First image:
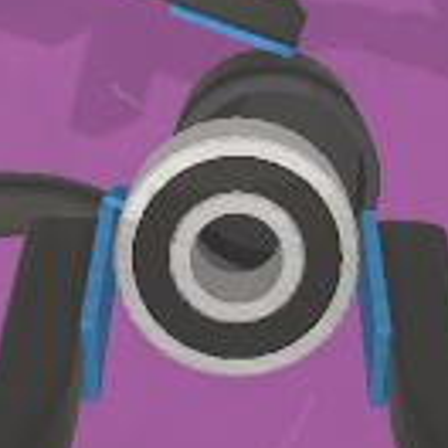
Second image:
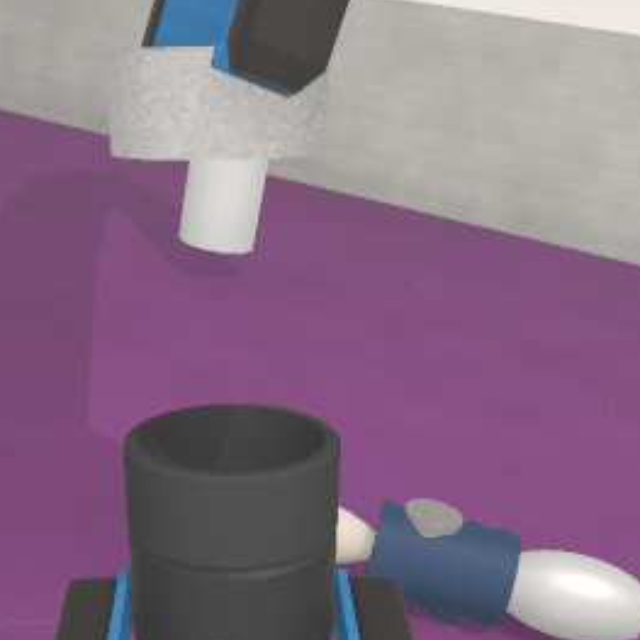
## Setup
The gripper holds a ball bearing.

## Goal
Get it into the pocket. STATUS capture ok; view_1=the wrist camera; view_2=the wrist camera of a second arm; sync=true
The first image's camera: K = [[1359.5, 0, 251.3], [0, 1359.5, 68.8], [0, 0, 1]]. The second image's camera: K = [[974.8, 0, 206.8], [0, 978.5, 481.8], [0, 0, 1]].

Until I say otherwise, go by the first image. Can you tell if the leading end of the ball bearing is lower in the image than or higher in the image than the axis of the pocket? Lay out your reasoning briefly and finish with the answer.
Leading end at (237, 230), pocket at (272, 182)
Gap along the axis ≈ 28.3 mm
Pushed straight in, it lands at (239, 160)
Its miss has a component of 21.6 px toward the top of the picture
Scale that way ≈ 9.43 px/mm
Offset = 21.6 / 9.43 = 2.3 mm
=> Higher
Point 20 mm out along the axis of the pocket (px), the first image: (276, 231)
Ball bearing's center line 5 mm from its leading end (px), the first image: (237, 247)
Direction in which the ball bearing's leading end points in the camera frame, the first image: [-0.01, -0.14, 0.99]
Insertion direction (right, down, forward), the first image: [0.00, -0.14, 0.99]
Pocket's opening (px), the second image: (231, 436)
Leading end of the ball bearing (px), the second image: (218, 152)
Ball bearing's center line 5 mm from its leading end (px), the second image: (218, 91)
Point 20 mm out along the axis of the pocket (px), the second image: (230, 240)
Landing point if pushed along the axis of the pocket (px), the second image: (221, 450)
